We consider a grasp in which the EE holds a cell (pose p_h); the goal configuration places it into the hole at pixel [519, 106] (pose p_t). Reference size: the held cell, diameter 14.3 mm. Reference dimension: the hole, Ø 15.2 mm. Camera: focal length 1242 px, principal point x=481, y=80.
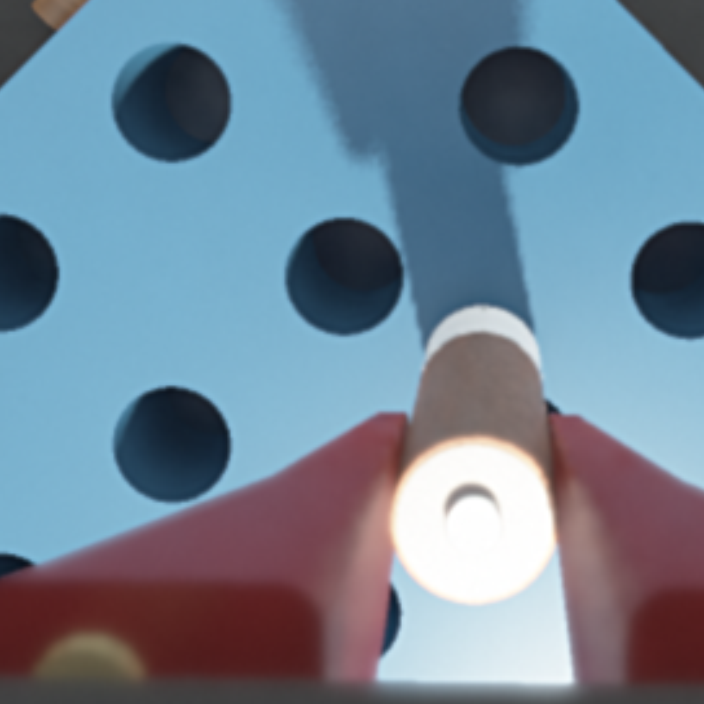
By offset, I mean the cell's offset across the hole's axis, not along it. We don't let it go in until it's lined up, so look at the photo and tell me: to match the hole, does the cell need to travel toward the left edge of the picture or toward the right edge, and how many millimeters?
Toward the right edge, 4.6 mm

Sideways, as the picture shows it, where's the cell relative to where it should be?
Too far left

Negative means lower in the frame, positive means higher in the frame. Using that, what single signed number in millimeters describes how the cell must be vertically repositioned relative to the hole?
+31.9 mm

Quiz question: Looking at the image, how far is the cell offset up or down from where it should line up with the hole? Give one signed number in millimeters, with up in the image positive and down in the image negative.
-31.9 mm
